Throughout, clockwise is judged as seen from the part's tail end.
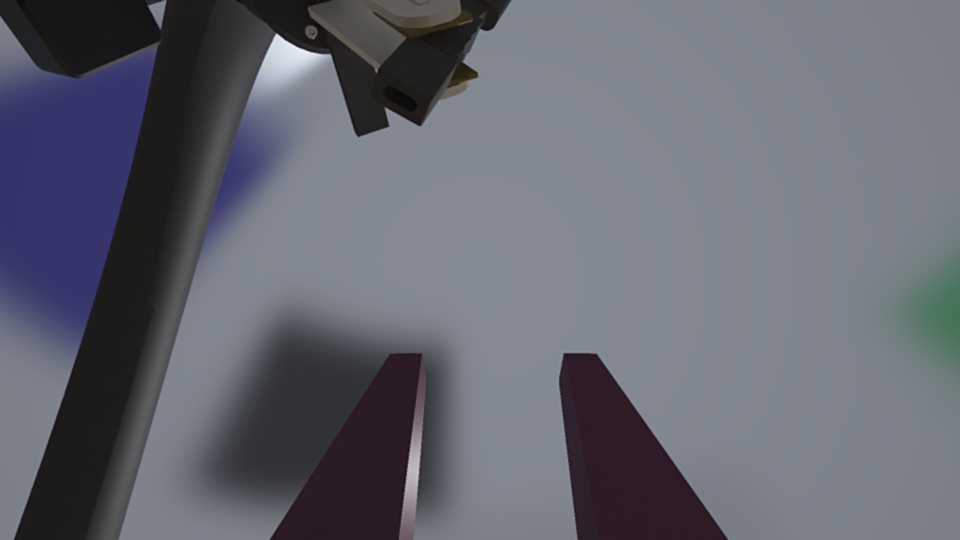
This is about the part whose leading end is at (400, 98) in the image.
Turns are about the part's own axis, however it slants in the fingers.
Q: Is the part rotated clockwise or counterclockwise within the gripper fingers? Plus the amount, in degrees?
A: Counterclockwise, 30.7°
